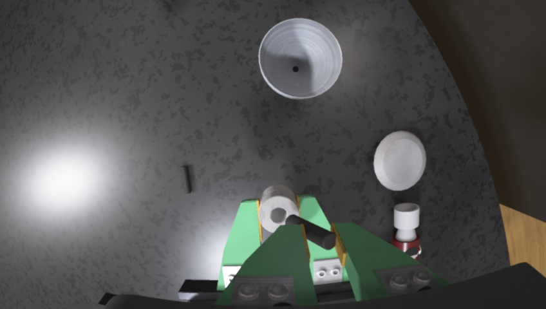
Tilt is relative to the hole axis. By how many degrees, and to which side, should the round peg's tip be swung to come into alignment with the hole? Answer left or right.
27.0 degrees, right
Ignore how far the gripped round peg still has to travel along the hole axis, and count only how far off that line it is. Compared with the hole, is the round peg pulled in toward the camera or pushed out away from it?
Pushed out
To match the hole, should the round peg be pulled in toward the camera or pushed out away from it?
Pulled in
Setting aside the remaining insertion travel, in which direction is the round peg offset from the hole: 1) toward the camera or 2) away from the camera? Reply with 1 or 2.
2
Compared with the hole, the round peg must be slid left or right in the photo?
Left
